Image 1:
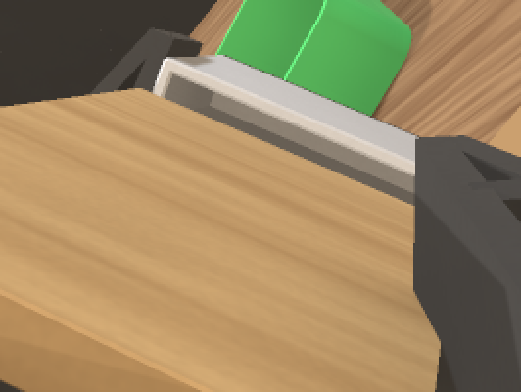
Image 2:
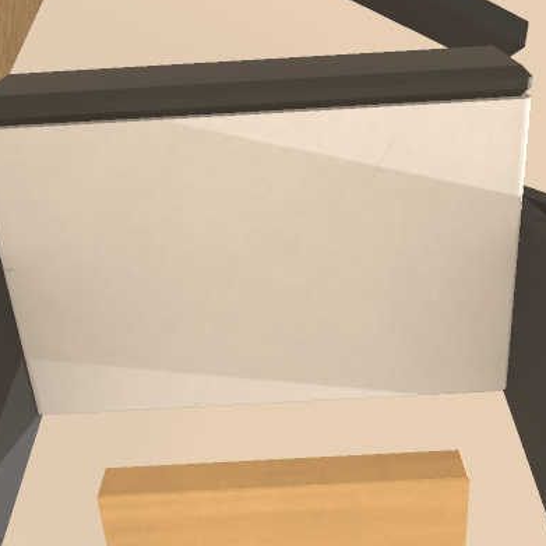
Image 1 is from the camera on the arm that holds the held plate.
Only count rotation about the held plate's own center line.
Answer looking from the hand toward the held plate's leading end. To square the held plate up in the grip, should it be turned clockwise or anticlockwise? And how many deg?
Anticlockwise, 26.2°
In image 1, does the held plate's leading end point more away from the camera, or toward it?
Away
